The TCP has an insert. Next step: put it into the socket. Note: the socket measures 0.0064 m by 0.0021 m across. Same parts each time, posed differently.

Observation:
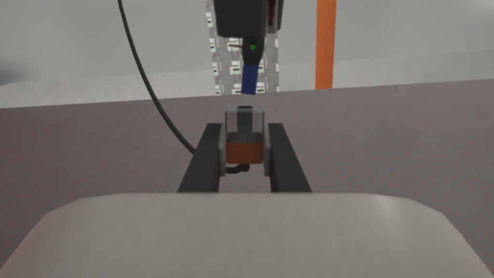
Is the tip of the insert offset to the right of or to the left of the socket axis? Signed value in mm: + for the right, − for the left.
1
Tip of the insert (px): (248,93)
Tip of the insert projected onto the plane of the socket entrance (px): (248,106)
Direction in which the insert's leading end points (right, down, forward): [-0.09, 0.82, 0.57]

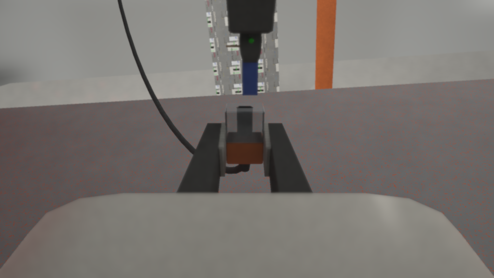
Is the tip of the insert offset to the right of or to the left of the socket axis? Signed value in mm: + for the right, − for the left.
2
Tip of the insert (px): (249,94)
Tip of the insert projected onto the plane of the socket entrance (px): (249,109)
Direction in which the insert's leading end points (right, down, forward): [0.00, 0.92, 0.38]

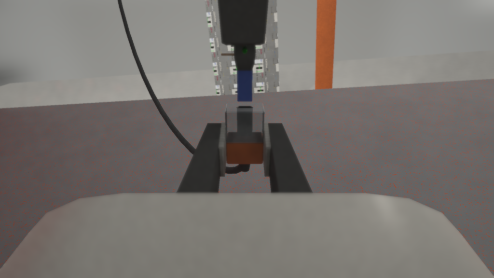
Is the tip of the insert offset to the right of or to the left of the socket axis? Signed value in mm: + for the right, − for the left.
0
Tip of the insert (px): (244,100)
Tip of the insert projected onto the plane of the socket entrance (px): (244,106)
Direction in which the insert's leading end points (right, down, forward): [0.00, 0.90, 0.44]

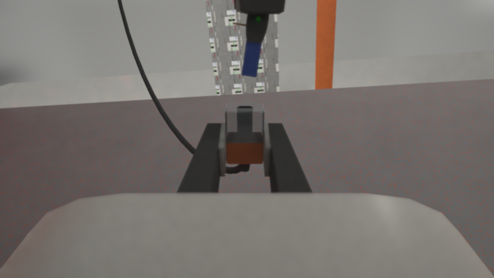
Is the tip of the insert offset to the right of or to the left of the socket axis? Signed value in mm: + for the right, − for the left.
2
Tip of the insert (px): (248,76)
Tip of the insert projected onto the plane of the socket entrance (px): (248,105)
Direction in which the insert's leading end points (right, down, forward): [-0.15, 0.94, 0.31]

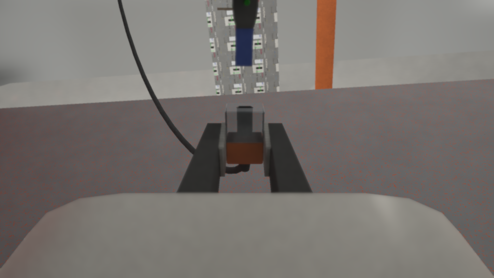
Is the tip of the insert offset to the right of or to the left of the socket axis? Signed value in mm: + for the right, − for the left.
0
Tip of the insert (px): (243,65)
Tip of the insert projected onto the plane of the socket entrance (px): (243,114)
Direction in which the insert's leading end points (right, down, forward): [-0.02, 0.88, 0.47]

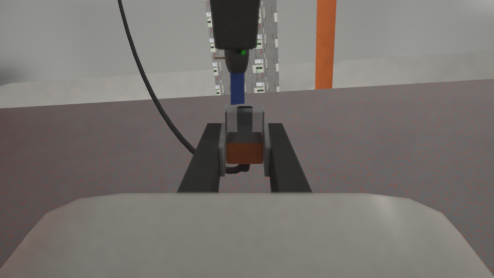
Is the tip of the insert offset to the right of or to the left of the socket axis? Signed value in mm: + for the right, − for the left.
-3
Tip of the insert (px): (237,103)
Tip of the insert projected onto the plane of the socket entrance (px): (237,106)
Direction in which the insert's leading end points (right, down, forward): [0.00, 0.93, 0.36]

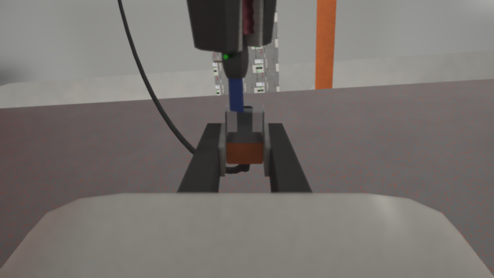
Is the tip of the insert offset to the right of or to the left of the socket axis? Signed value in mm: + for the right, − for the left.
-3
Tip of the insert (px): (237,111)
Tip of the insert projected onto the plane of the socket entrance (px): (237,114)
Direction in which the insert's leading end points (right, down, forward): [0.03, 0.94, 0.35]

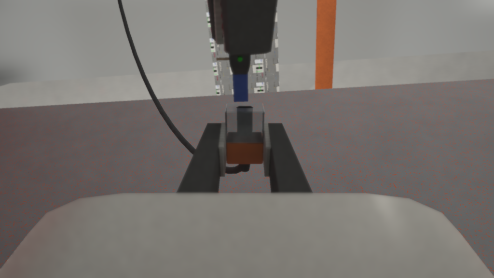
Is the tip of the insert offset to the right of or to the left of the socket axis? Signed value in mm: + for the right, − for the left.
-2
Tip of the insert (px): (240,100)
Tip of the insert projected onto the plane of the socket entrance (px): (241,104)
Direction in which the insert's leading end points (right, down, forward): [0.02, 0.80, 0.60]
